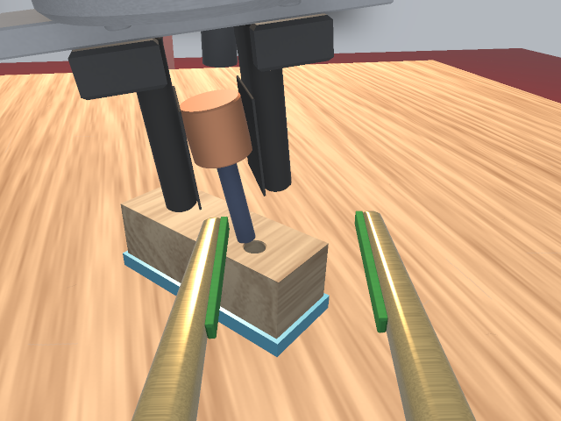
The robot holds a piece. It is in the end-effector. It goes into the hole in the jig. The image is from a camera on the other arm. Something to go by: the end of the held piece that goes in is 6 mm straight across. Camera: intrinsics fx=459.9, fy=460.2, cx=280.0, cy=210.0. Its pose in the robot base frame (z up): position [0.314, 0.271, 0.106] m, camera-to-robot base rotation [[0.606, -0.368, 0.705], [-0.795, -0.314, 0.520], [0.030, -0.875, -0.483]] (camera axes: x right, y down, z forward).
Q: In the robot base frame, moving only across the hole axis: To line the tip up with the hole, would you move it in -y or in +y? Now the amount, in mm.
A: 5 mm -y
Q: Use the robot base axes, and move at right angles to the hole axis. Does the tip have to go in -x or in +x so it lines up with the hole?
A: -x
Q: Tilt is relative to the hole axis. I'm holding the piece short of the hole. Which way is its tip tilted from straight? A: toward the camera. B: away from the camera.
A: B
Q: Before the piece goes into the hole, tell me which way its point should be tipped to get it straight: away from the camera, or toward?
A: Toward
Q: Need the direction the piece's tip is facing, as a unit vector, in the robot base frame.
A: [0.17, -0.14, -0.98]
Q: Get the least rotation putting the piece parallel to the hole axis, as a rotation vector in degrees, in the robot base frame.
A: [8, 10, 0]
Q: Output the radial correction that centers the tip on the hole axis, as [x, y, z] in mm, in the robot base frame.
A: [-1.3, -4.6, 0.0]
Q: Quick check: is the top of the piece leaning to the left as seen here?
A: Yes.
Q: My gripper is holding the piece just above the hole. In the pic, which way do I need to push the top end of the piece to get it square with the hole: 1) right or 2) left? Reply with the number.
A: 1
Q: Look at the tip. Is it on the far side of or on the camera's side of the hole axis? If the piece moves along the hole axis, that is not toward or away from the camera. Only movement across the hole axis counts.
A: far side
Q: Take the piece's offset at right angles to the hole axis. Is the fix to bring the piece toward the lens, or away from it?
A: Toward the lens, 4 mm.
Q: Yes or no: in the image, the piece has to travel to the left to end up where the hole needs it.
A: No
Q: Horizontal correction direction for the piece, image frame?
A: right
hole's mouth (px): [254, 246]
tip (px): [246, 237]
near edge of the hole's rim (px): [254, 252]
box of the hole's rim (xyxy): [243, 240, 265, 252]
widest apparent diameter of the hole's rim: 22 px
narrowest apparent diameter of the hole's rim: 12 px
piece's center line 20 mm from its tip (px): [231, 183]
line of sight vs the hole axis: 57°
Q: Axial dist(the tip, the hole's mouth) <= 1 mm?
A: yes
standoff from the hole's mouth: 1 mm
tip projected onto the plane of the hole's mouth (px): [246, 239]
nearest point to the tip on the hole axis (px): [254, 244]
